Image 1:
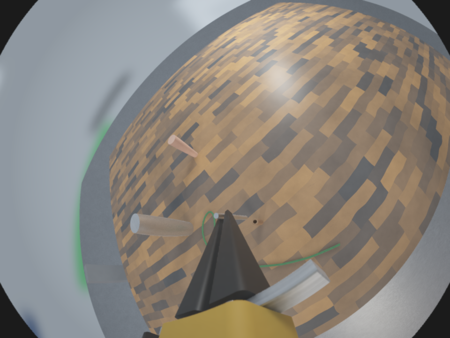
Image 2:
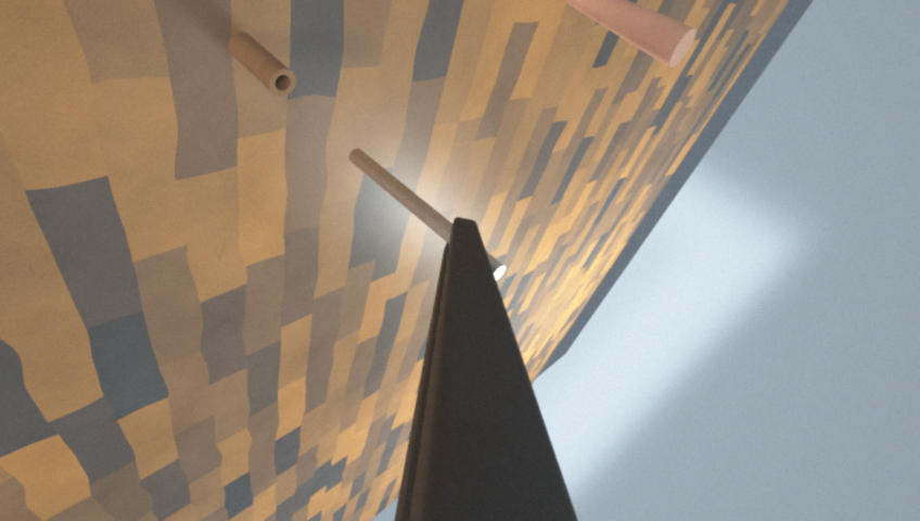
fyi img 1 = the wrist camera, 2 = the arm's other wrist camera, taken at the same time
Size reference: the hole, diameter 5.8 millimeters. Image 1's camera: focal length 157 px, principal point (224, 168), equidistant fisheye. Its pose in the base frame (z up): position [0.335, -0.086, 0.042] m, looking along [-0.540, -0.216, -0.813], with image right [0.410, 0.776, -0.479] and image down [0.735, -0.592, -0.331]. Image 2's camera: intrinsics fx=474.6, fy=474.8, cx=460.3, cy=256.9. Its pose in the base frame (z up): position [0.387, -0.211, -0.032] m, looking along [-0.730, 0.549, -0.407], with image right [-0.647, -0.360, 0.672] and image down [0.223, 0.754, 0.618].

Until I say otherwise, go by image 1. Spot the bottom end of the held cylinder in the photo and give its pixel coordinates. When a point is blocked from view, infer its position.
(245, 217)

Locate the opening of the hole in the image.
(254, 221)

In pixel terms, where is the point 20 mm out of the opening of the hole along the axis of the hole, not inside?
(250, 221)

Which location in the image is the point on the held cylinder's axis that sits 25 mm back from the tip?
(236, 217)

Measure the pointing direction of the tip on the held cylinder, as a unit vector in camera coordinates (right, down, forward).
[0.52, 0.29, 0.80]

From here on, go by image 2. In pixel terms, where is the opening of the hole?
(282, 82)

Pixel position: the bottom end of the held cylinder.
(355, 155)

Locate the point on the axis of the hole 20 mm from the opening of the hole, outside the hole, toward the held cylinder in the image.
(314, 111)

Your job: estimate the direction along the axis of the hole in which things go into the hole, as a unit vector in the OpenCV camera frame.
[-0.67, -0.62, 0.41]

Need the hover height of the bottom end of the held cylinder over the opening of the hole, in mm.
42.3

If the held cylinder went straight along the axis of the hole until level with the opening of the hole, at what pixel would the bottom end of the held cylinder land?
(286, 92)

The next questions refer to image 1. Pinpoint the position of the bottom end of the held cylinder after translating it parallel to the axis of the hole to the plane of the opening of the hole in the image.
(256, 219)

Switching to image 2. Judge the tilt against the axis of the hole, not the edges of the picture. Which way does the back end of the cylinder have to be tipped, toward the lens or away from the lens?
Away from the lens

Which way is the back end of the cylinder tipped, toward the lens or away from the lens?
Toward the lens

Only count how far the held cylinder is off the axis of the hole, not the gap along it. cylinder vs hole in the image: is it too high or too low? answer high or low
low

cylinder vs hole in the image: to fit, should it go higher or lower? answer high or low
high

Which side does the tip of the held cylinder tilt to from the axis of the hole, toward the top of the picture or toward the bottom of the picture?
down

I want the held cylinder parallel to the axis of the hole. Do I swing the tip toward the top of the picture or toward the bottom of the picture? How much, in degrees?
2° up

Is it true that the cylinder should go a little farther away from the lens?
No

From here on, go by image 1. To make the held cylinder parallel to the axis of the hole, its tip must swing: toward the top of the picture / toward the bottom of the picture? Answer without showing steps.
down

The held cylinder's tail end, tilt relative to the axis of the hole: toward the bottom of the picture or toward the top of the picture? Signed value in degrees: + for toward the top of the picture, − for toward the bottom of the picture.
-2
